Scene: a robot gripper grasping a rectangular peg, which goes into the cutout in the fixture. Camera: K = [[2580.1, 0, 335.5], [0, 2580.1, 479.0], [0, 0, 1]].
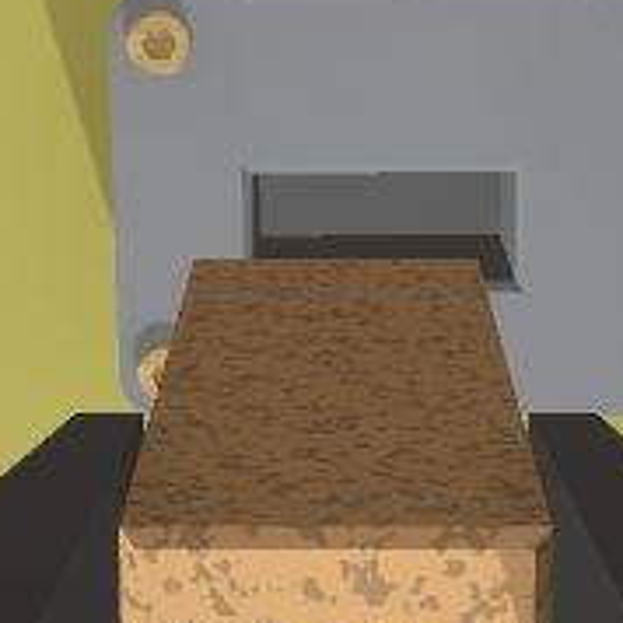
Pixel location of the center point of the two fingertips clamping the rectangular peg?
[336, 499]
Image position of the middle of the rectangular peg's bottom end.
[336, 306]
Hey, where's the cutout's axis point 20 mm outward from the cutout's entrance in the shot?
[388, 265]
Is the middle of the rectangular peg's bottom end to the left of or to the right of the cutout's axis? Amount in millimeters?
5 mm left
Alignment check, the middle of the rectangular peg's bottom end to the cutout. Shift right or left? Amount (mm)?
5 mm right
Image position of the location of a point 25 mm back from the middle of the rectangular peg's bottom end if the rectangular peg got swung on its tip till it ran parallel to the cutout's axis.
[336, 370]
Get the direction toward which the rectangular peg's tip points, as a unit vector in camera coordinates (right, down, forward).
[0.00, -0.27, 0.96]
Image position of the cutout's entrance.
[384, 229]
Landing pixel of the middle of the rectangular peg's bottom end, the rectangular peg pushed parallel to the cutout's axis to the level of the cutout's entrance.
[336, 227]
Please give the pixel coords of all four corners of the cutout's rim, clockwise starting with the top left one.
[250, 175], [517, 172], [516, 283], [253, 285]
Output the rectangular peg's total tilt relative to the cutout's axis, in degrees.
0
